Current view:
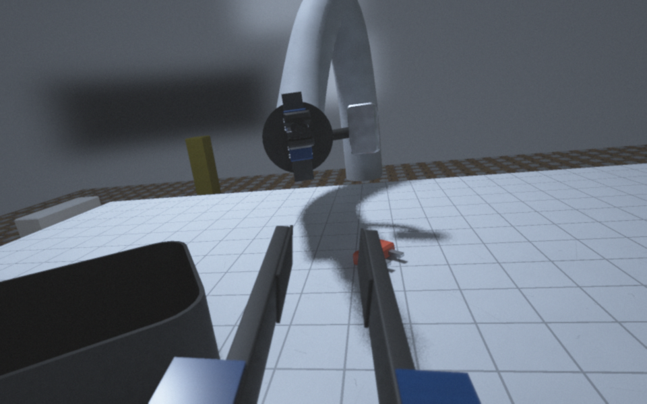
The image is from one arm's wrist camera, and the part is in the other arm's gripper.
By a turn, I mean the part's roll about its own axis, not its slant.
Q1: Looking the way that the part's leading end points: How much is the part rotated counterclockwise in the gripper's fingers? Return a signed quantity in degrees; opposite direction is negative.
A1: 29.3
